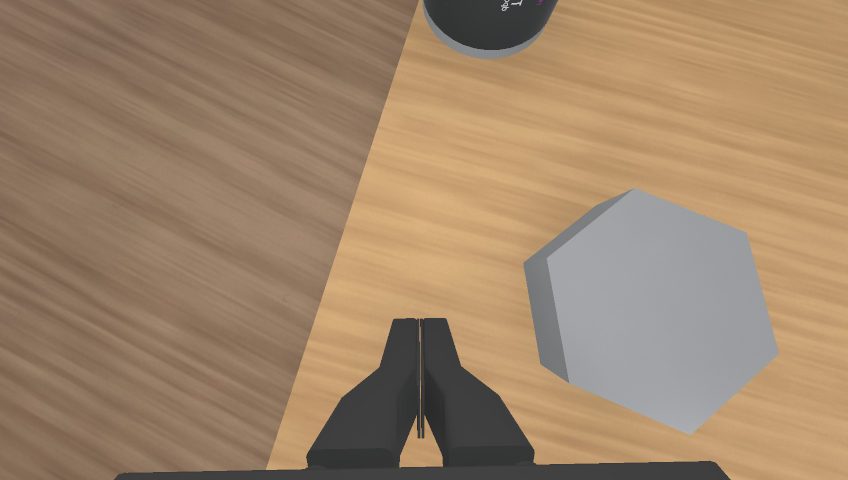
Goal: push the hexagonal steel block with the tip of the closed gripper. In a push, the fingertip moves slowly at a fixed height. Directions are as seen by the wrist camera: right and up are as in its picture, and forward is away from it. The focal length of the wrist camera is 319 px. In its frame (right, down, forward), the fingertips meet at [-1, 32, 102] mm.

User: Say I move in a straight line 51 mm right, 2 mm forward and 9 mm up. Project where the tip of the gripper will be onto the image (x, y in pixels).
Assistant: [575, 313]

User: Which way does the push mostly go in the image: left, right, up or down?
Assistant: right

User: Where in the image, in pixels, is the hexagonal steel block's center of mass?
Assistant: [636, 303]

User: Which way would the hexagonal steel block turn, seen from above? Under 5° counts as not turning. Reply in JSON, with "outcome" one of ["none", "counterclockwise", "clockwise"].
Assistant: {"outcome": "none"}
